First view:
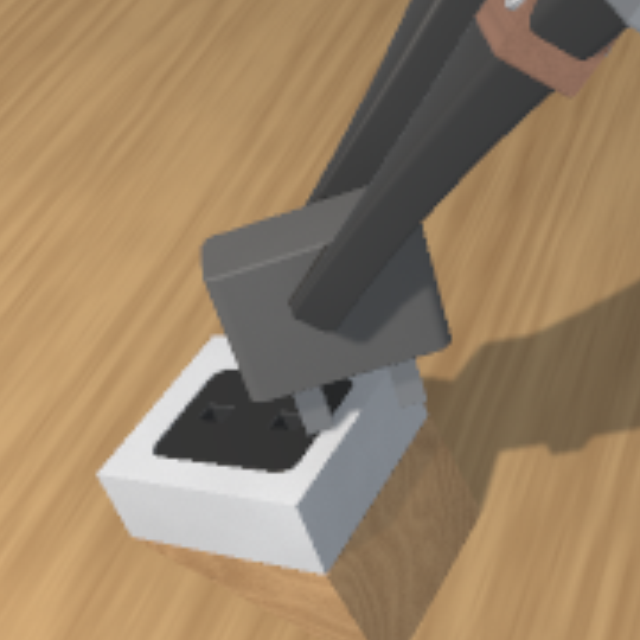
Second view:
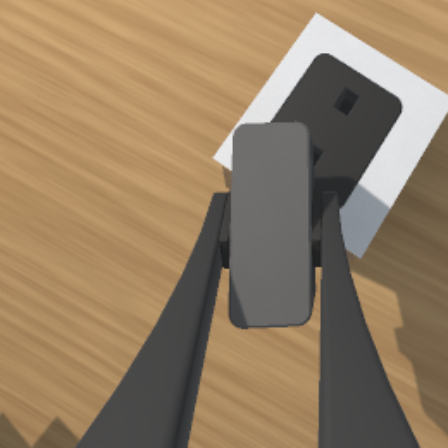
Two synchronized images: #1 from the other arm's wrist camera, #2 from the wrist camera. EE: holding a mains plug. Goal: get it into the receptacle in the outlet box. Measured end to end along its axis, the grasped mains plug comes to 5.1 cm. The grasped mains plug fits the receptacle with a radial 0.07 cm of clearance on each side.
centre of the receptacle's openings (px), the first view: (251, 416)
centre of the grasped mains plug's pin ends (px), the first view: (366, 414)
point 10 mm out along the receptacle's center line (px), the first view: (237, 385)
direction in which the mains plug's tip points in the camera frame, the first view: [0.32, 0.74, 0.59]
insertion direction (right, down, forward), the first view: [0.35, 0.74, 0.58]
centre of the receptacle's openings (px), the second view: (328, 128)
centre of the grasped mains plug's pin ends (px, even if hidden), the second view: (286, 217)
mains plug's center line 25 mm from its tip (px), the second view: (279, 218)
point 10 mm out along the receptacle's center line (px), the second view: (329, 123)
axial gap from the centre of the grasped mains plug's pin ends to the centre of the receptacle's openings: 1 mm
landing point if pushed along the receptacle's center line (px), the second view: (286, 217)
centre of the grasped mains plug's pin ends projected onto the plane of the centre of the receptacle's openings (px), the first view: (366, 416)

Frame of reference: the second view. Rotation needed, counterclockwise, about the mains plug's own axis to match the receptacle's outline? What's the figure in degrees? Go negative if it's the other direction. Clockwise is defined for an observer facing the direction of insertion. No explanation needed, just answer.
-35

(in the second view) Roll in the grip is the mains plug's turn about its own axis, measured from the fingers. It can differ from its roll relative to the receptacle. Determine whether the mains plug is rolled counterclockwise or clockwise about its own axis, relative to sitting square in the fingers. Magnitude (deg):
1 degree counterclockwise

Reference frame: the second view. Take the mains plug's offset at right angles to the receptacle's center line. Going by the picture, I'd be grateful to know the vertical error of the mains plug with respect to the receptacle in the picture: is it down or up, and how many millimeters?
Down, 28 mm

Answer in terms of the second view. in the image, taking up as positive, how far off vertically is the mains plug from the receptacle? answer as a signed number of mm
-28 mm

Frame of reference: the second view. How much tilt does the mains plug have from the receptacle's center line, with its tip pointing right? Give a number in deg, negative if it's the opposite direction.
+1

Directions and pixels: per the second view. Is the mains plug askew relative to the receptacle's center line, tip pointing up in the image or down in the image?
up

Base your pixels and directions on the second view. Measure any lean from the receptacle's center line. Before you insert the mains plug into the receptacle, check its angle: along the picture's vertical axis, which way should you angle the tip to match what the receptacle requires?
Down

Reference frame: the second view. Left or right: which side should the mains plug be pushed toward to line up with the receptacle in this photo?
right

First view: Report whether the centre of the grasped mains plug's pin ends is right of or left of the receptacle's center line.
right

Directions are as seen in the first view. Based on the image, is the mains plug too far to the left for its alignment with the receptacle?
No
